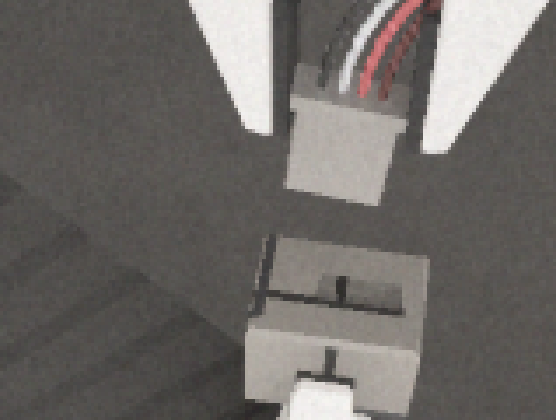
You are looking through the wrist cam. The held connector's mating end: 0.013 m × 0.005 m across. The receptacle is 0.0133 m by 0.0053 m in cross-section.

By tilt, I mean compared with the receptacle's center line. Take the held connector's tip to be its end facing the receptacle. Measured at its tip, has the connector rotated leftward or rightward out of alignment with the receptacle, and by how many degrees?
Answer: Leftward, 4°
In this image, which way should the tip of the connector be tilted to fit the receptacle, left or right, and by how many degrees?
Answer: Right, 4 degrees
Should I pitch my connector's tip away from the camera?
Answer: No.
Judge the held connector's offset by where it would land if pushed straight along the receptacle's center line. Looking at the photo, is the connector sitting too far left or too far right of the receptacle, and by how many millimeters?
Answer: Too far left, 5.8 mm
